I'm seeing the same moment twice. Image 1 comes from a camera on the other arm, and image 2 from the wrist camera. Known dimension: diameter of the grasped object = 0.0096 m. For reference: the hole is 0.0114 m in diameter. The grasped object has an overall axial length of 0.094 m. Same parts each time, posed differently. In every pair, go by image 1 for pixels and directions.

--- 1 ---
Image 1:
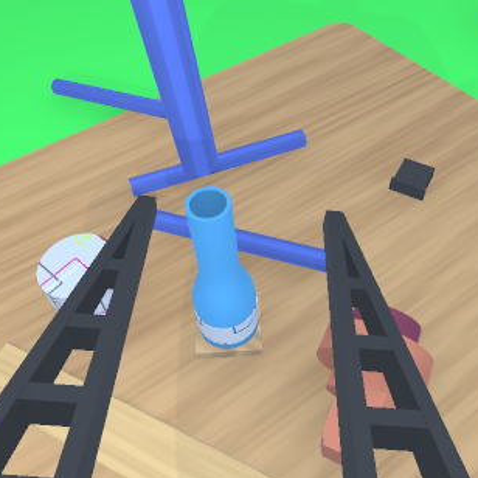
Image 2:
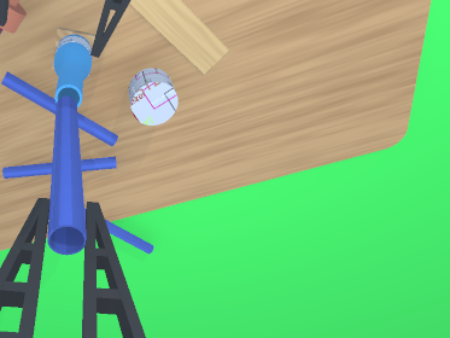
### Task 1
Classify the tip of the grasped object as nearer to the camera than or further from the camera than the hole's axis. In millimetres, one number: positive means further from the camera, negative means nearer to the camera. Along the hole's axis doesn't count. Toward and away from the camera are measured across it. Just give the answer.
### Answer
-5.8
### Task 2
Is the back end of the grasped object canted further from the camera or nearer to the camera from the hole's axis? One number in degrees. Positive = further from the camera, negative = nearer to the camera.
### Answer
-5.4
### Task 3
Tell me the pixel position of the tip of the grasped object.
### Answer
(200, 162)
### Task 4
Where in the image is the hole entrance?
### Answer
(208, 203)
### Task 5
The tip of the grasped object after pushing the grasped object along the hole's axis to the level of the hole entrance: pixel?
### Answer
(210, 218)
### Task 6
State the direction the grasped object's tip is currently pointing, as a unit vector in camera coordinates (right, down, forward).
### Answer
[0.09, 0.58, 0.81]

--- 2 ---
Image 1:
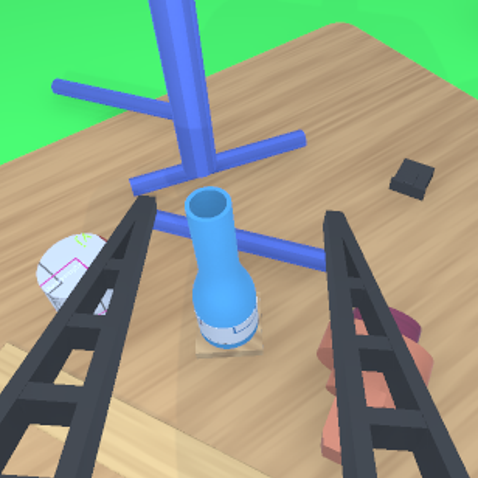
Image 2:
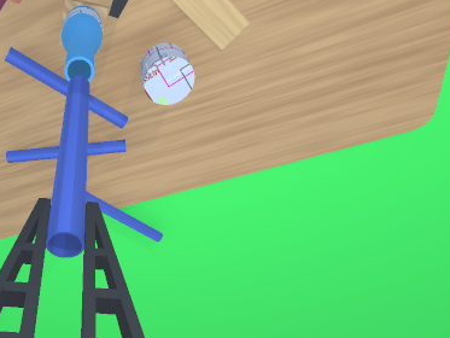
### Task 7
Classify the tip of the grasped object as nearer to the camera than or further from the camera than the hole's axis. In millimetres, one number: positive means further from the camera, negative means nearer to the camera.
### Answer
0.4
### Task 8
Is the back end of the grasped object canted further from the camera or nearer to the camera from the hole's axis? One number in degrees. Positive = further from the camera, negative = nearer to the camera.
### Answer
-0.1
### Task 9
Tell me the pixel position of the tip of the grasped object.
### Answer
(200, 165)
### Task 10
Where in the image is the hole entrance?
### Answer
(208, 203)
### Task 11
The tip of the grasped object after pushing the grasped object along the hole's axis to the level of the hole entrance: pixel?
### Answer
(206, 203)
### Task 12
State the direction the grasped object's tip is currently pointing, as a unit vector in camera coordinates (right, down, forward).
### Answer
[0.05, 0.66, 0.75]
